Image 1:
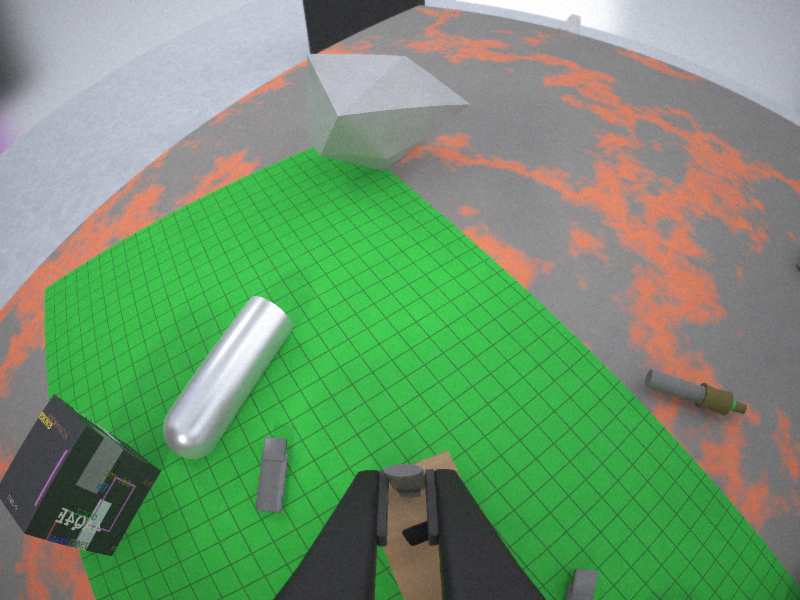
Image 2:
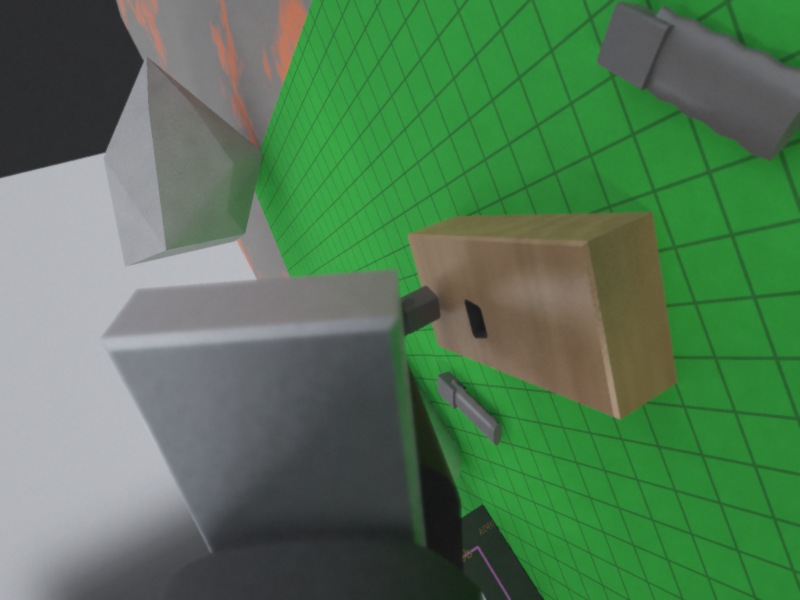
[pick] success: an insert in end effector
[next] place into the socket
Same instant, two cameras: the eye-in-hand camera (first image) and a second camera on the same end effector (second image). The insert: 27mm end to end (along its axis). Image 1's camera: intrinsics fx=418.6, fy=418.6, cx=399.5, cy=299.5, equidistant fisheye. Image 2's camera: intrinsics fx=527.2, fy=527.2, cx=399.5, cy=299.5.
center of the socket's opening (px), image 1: (419, 533)
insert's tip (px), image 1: (410, 489)
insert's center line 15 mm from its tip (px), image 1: (406, 479)
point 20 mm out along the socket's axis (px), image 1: (419, 527)
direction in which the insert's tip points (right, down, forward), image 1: [0.10, 0.59, 0.80]
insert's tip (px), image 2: (433, 303)
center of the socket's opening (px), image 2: (476, 320)
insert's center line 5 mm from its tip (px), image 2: (415, 312)
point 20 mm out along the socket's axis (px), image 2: (396, 358)
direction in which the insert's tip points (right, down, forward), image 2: [0.84, -0.42, 0.35]
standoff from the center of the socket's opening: 2 mm
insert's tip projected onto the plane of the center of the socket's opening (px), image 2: (440, 300)
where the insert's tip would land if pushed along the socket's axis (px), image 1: (410, 490)
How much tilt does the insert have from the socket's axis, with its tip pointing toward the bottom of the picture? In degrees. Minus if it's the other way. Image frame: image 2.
-3.2
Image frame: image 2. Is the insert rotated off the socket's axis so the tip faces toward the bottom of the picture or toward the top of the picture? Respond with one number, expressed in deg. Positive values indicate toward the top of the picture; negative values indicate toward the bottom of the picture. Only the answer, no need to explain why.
3.2
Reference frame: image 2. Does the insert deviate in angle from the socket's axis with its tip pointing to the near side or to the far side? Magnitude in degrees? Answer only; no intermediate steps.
2.0° to the near side
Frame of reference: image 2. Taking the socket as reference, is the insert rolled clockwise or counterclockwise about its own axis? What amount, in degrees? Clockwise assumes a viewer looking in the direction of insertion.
20.5° clockwise
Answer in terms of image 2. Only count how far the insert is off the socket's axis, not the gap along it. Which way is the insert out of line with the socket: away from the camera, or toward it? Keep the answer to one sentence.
It is out of line away from the camera.
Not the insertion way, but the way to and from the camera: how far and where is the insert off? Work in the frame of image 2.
12 mm too far from the camera
